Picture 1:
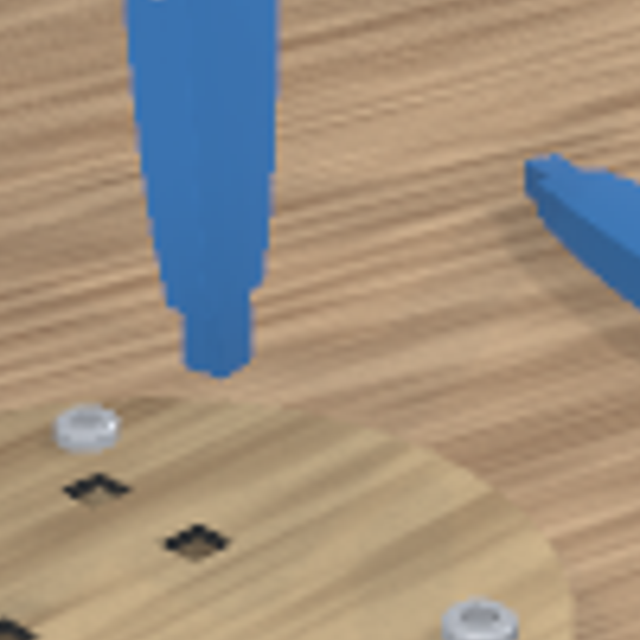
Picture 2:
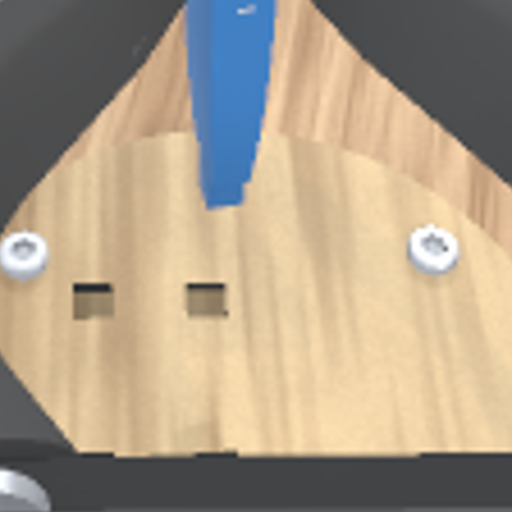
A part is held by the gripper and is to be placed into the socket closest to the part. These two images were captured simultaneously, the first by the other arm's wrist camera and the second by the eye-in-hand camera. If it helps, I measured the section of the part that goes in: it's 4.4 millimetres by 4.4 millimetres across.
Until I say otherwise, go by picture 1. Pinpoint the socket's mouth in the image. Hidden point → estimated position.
(195, 542)
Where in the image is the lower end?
(218, 366)
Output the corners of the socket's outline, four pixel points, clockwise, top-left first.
(156, 543), (197, 523), (235, 542), (194, 562)
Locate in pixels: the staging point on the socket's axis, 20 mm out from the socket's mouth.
(185, 340)
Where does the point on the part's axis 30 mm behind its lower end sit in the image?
(204, 45)
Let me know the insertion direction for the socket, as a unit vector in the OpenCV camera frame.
[0.06, 0.94, 0.33]
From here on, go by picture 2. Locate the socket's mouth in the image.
(206, 300)
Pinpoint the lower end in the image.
(220, 194)
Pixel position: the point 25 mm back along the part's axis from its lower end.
(225, 45)
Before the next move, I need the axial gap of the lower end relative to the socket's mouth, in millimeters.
17.2 mm
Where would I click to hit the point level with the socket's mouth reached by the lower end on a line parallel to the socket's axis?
(217, 283)
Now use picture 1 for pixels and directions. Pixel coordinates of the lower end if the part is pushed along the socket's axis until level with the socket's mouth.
(226, 539)
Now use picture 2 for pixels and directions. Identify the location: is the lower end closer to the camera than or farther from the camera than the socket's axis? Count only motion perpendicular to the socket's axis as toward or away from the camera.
farther
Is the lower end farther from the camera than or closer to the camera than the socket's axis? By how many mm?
farther, 2.5 mm
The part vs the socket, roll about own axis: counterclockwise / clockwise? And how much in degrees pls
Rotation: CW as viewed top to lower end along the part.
Can't tell exactly from this view: somewhere between 4° clockwise and 32° counterclockwise. A closer look or another angle would help.
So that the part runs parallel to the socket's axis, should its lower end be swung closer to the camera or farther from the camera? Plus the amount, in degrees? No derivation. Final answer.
0°
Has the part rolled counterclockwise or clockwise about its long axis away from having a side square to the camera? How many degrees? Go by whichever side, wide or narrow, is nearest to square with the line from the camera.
Unclear from this view: probably between 1° clockwise and 34° counterclockwise. I'd look again from closer, or from another side.
